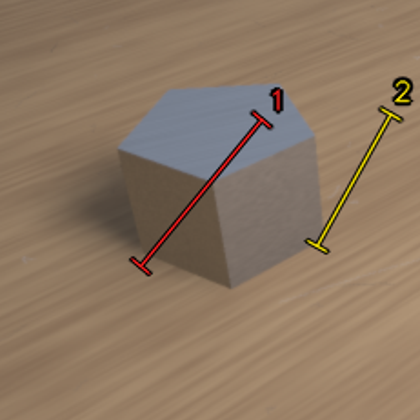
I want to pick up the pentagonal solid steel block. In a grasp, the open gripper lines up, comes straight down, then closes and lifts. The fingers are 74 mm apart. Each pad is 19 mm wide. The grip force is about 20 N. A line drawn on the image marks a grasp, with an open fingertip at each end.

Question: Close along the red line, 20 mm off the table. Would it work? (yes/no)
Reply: yes
